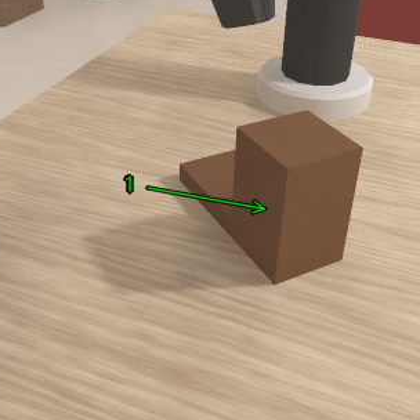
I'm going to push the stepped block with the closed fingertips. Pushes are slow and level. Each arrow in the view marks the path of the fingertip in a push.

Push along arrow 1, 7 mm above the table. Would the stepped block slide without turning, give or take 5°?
No
